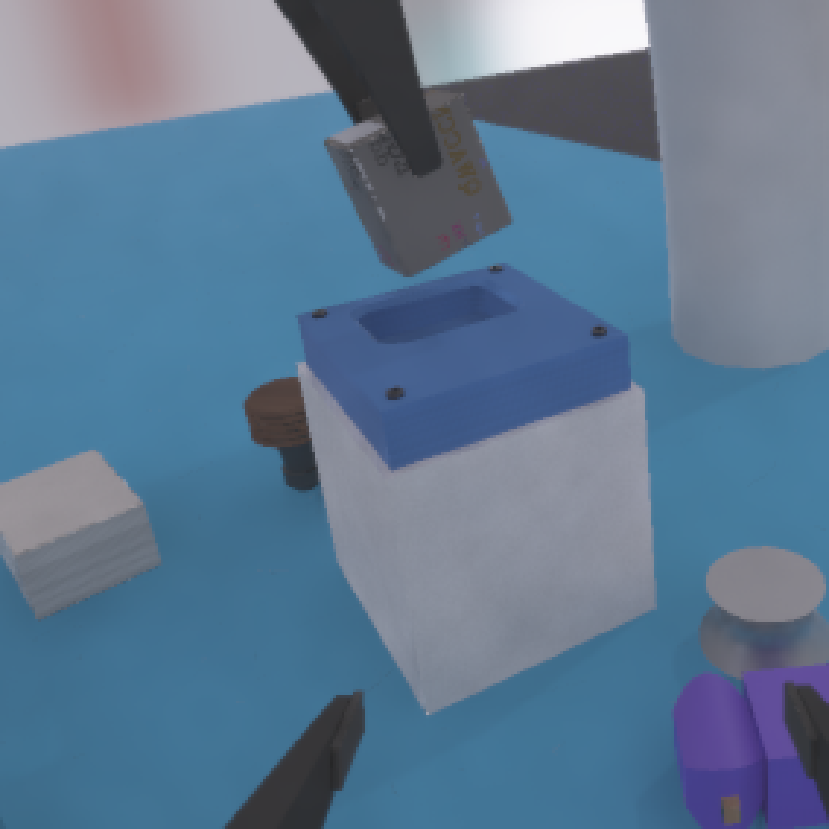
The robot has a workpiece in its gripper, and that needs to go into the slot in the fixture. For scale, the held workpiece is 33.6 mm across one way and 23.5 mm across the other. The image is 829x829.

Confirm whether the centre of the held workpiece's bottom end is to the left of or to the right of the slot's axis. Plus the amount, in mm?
right, 5.2 mm

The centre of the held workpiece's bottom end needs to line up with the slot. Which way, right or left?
left

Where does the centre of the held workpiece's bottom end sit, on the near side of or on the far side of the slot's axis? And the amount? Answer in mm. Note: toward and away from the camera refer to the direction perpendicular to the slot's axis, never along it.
Unclear from this view: somewhere between 14.0 mm to the near side and 4.0 mm to the near side. I'd look again from closer, or from another side.

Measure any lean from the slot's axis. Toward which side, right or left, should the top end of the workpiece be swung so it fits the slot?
right

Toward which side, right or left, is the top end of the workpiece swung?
left

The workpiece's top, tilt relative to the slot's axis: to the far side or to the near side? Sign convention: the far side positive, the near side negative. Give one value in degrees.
-2

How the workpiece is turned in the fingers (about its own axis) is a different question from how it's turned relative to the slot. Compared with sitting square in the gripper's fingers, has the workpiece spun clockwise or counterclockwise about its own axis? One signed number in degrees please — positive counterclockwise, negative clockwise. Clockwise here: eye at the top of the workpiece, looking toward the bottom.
0

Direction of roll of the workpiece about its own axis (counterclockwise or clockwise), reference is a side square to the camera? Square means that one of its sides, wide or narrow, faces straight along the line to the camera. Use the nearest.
counterclockwise
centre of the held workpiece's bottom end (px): (446, 242)
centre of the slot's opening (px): (436, 308)
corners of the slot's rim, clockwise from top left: (351, 310), (479, 277), (523, 306), (387, 344)
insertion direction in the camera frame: [0.07, 0.92, 0.39]
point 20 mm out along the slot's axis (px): (427, 243)
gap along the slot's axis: 22.4 mm
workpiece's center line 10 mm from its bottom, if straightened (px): (441, 206)
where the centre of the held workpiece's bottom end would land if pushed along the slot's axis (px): (456, 317)
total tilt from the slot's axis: 15°
